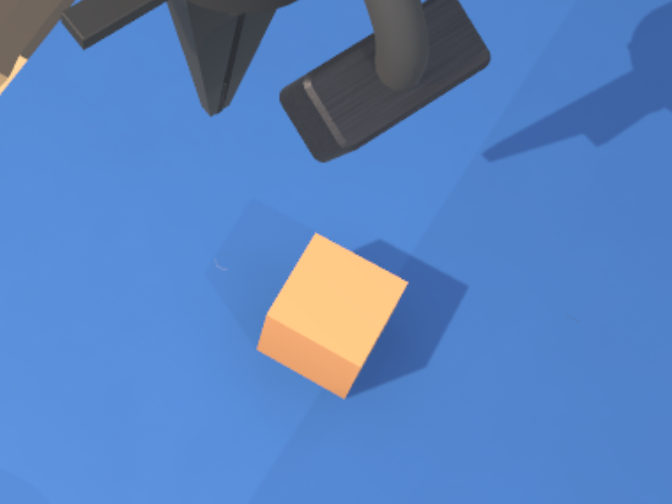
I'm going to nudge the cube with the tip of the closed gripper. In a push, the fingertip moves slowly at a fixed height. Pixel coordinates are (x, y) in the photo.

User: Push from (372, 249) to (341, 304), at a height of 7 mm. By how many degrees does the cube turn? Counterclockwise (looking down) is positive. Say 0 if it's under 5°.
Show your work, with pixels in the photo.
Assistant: In the photo, it goes mostly down.
The center of mass is at (330, 317). Projected to the push's height, it's at (325, 329).
The push's line passes through the center of mass.
Pushing down, through the center of mass, slides it with almost no turn.
Answer: 0
